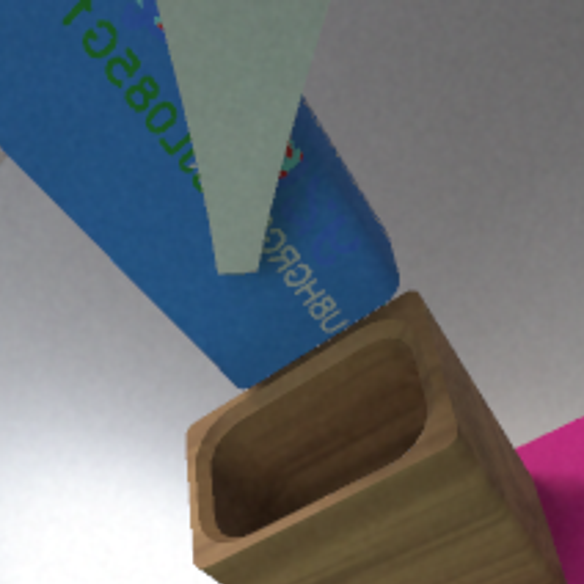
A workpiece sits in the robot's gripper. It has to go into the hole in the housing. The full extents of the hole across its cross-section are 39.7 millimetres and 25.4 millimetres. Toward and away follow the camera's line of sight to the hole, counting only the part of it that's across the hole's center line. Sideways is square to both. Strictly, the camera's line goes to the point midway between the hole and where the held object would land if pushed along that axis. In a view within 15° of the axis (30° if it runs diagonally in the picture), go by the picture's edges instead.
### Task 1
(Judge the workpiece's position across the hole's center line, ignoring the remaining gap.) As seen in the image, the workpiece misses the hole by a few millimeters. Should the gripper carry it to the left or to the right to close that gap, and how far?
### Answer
To the left, 13 mm
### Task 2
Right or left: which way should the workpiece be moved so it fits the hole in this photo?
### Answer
left
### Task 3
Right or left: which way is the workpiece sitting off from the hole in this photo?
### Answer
right
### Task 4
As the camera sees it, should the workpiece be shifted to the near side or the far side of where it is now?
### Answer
the near side
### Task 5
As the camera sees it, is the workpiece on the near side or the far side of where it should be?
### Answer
the far side
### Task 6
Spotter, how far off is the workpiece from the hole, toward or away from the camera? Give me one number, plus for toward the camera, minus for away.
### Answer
-19 mm
